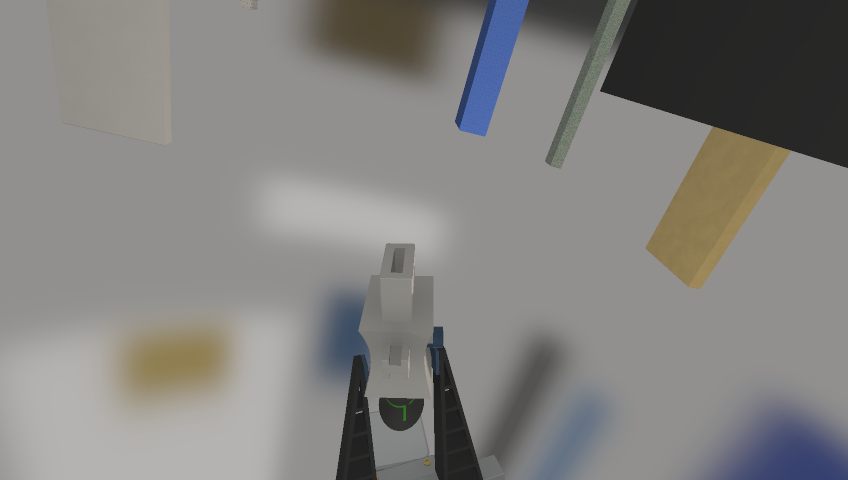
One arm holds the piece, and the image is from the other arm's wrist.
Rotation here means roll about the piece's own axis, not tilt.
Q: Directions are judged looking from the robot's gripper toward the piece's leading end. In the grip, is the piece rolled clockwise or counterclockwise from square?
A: counterclockwise
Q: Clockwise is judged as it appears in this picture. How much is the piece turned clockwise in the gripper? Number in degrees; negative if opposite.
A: 19
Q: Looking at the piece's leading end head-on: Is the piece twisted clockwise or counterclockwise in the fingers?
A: clockwise
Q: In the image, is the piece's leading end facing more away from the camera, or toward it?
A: toward
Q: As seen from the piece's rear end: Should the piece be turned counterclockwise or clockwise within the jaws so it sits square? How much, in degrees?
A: clockwise, 19°
